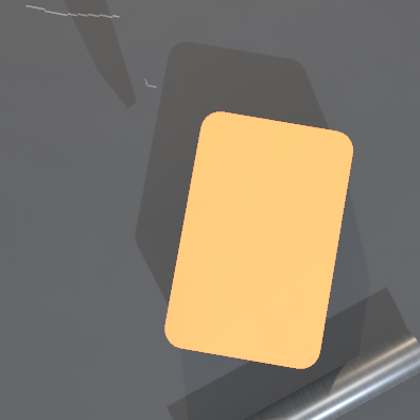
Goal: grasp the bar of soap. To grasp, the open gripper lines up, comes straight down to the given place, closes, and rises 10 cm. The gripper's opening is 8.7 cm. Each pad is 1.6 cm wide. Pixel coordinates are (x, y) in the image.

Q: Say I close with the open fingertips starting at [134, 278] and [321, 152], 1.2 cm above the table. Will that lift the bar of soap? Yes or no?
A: No
